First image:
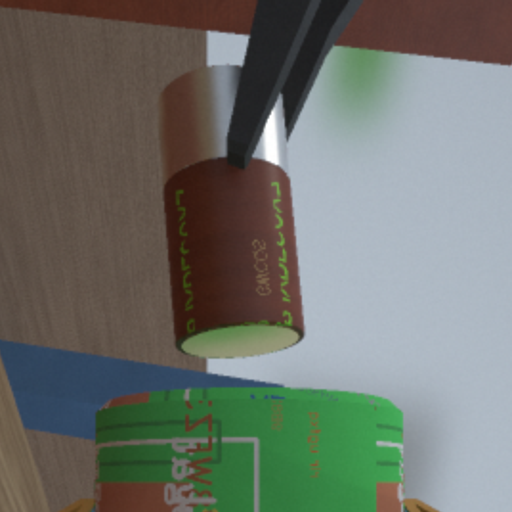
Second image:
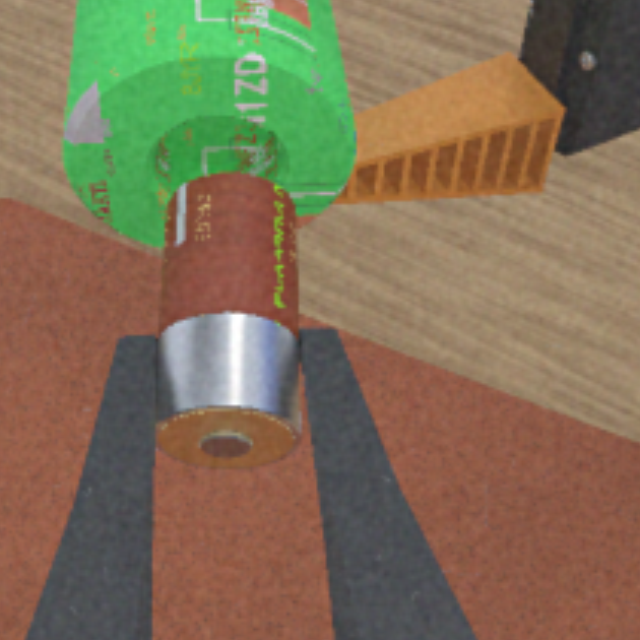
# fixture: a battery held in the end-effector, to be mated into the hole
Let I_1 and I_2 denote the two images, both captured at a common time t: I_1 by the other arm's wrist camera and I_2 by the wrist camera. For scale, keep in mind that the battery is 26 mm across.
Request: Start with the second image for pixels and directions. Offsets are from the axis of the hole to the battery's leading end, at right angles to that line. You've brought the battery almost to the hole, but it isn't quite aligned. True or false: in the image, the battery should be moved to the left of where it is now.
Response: True
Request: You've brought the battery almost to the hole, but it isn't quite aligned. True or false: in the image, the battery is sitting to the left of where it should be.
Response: False
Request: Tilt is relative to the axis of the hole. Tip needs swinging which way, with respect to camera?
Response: Away from the camera.
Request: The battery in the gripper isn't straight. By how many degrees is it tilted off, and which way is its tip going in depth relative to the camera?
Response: 5°, tip toward the camera
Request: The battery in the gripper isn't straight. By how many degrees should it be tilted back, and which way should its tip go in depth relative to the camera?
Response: 5°, tip away from the camera
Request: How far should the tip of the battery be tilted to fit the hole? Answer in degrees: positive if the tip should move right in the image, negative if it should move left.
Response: -4°
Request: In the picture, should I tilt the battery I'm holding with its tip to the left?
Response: Yes
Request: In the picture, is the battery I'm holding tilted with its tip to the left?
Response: No
